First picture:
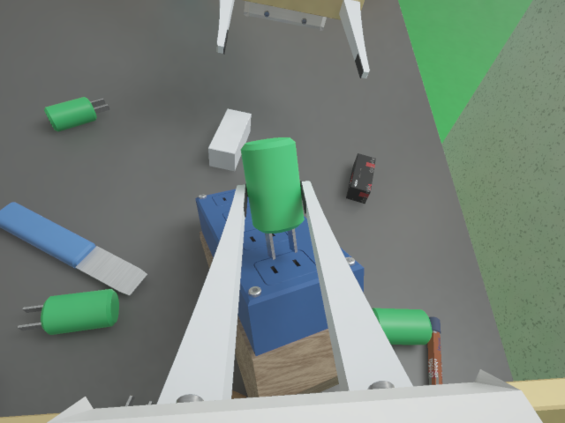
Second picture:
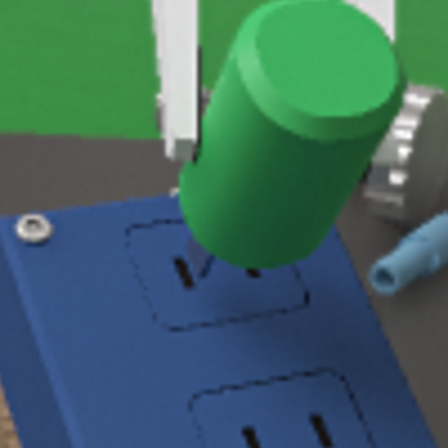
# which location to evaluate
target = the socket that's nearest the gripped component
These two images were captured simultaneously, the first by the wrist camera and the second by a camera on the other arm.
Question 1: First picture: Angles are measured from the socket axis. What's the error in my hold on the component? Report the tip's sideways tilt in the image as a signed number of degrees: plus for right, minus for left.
2°
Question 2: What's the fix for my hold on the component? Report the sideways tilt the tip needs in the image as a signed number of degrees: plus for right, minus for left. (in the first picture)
-2°
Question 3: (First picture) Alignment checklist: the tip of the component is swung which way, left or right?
right
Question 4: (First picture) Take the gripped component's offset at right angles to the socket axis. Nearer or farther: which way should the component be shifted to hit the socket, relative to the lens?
Nearer
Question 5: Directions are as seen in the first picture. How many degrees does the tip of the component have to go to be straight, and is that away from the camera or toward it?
8°, away from the camera
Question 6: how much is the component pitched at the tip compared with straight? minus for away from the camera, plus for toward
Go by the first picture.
+8°
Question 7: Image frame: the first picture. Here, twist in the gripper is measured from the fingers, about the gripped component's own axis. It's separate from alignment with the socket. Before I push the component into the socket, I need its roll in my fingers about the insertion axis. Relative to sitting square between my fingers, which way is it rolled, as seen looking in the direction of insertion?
Counterclockwise
